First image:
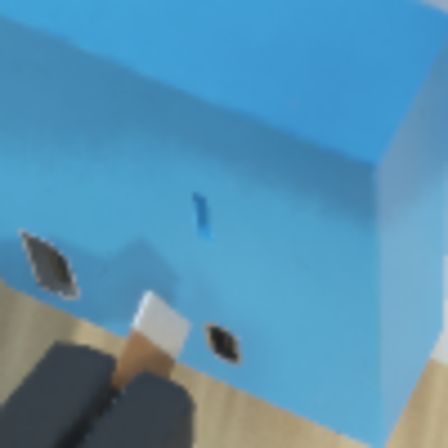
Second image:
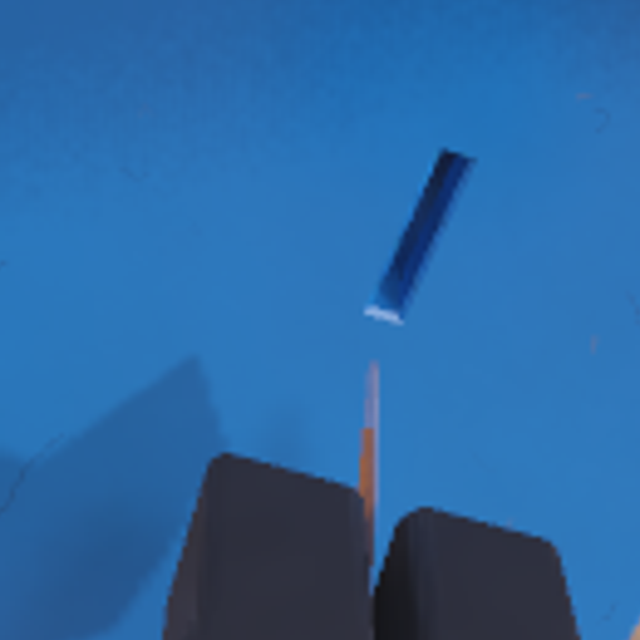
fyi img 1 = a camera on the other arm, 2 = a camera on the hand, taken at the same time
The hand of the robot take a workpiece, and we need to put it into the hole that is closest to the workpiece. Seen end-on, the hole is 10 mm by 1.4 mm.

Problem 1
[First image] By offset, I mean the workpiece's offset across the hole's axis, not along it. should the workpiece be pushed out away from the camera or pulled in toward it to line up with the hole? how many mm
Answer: pulled in toward the camera, 5.0 mm
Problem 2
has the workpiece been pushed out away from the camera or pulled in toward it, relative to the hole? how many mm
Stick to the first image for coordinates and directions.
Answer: pushed out away from the camera, 5.0 mm
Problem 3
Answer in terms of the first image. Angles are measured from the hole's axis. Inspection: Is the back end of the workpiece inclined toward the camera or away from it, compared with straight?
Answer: The back end is inclined 7.4° away from the camera.
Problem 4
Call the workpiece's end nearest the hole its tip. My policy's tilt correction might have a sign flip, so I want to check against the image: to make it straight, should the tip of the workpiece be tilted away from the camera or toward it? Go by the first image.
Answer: The tip should be tilted away from the camera.
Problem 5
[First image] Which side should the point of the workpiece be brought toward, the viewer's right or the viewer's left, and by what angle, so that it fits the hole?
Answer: The viewer's right, 6.3°
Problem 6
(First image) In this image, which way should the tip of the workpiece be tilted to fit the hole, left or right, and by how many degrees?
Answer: Right, 6.3 degrees
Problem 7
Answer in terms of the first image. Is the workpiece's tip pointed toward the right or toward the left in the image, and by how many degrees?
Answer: Toward the left, 6.3°
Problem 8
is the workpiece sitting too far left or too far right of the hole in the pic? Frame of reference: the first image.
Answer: too far right
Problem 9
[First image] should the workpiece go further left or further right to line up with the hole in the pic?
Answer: further left
